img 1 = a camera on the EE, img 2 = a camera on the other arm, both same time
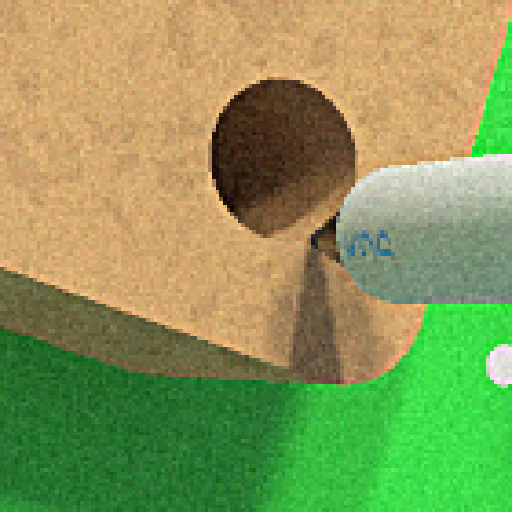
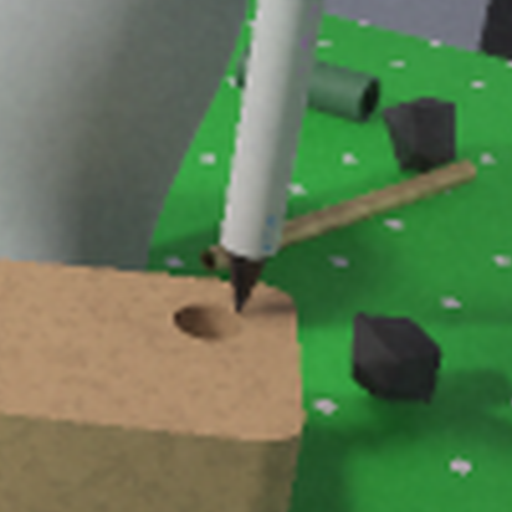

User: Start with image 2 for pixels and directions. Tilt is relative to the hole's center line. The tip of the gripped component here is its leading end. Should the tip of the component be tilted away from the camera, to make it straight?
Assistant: No

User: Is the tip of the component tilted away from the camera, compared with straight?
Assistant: Yes

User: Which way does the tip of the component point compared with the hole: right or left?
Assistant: Left

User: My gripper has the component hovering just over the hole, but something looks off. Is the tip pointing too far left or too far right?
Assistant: Too far left.

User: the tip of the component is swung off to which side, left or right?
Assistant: left

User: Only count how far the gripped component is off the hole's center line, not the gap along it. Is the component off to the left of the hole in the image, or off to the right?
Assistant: It's off to the right.

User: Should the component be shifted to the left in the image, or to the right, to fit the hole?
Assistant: It should be shifted to the left.

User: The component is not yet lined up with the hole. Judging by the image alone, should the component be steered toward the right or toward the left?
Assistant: Toward the left

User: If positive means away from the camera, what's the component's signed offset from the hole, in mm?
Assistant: +6 mm

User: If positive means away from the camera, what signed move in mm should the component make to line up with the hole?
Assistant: -6 mm

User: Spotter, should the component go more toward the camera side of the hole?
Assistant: Yes
